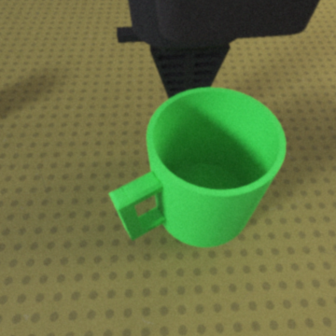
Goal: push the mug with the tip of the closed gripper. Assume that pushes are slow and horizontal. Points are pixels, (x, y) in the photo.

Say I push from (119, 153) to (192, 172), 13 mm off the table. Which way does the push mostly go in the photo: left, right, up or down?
right

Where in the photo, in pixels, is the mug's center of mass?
(200, 182)

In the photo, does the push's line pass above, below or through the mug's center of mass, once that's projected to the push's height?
Above it

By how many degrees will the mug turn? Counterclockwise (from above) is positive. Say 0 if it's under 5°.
-39
